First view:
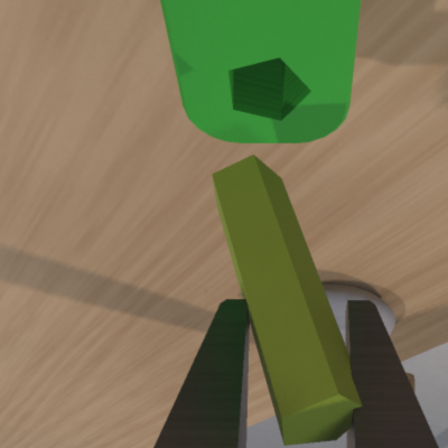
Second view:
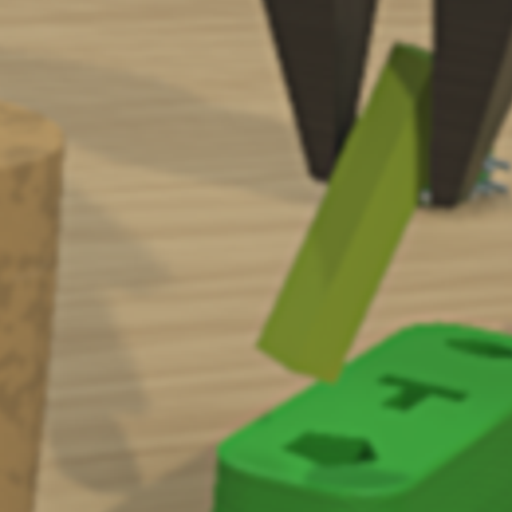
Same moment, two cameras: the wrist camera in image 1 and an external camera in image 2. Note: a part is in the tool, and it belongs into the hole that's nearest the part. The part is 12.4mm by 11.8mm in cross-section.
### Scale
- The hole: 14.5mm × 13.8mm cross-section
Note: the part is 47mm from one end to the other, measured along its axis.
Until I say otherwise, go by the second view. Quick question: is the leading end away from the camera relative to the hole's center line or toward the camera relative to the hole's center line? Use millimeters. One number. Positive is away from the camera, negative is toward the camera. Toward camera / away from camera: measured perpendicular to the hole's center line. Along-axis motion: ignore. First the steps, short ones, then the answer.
The second view: leading end at [295, 362], hole at [332, 449]
The first view: leading end at [244, 185], hole at [266, 91]
Let g be the gap along the axis, d the offset away from the second view's camera, and s the offset to the right in the second view
s ≈ -6.2 mm
In the second view it looks 11.5 mm out along the axis: 0.94 g + 0.35 d = 11.5
In the first view it looks 15.5 mm out along the axis: 0.71 g - 0.62 d - 0.32 s = 15.5
Solving: g = 14.3 mm, d = -5.5 mm
So: -5.5

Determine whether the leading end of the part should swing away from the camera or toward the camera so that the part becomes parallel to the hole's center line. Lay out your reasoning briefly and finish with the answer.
If it were straight, the part would be seen about 71° from end-on
It's seen about 77° from end-on
Its back end leans 77 - 71 = 6° away from the camera, so its leading end points toward the camera
So: away
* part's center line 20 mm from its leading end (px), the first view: [272, 270]
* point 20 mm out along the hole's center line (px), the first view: [263, 186]
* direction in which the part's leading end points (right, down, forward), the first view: [-0.25, -0.77, 0.59]
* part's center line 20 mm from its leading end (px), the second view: [354, 235]
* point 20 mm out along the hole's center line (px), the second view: [344, 316]
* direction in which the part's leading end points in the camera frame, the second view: [-0.41, 0.89, 0.17]
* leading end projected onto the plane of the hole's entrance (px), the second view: [287, 458]
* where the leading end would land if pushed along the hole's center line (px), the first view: [248, 121]

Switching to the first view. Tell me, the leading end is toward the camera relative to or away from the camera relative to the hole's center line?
away

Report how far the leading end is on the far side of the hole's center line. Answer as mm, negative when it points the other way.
+7.6
